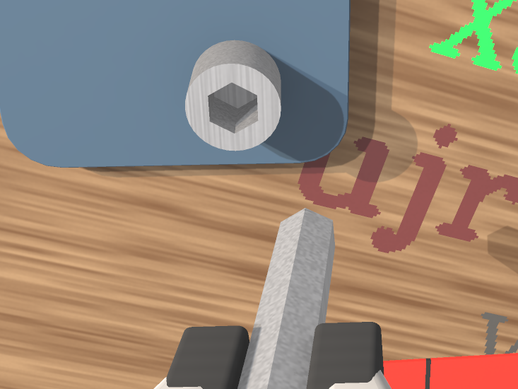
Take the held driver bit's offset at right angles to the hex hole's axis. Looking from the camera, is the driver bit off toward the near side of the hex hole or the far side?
Far side

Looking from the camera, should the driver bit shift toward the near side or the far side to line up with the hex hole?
Near side

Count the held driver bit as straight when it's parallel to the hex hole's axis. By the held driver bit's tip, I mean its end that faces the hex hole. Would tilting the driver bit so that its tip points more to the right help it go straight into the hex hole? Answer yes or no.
no

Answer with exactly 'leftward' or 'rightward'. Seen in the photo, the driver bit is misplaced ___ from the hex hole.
rightward

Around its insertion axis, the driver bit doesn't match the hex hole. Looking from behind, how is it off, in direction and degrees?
Counter-clockwise by 5°

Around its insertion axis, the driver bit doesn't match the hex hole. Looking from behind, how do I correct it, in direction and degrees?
Clockwise by 5°

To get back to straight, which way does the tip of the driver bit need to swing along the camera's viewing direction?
Toward the camera

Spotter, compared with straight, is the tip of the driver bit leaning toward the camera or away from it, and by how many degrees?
Away from the camera, 2°

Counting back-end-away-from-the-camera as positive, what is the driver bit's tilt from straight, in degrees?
-2 degrees
